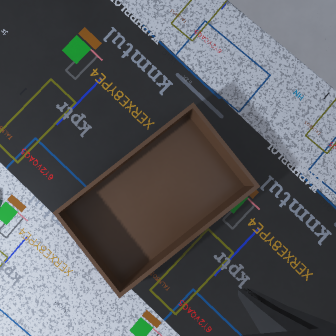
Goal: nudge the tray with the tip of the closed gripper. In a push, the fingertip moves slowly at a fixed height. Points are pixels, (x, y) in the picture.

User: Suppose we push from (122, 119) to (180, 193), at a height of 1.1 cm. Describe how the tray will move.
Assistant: It slides, and turns clockwise by about 30° (seen from above).
